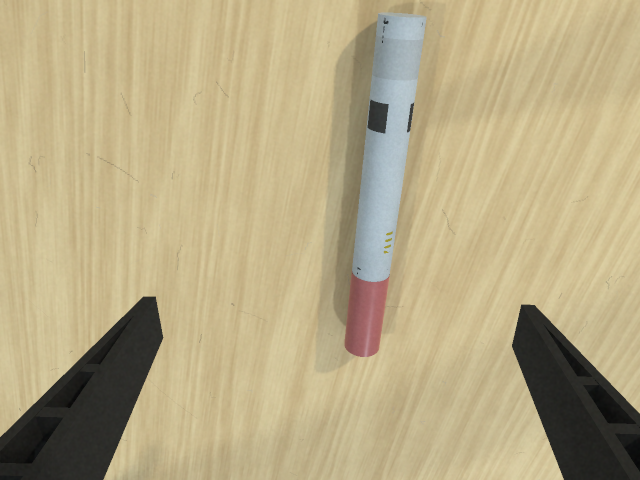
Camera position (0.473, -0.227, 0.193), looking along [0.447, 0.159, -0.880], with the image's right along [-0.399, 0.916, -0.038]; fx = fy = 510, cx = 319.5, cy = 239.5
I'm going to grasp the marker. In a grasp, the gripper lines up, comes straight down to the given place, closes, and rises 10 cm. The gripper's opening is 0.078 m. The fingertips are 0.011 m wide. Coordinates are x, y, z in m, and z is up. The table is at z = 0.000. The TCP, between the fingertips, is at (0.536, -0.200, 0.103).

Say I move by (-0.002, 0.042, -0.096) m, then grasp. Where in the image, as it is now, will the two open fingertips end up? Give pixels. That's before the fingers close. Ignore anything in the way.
(337, 204) and (535, 207)

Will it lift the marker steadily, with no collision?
Yes
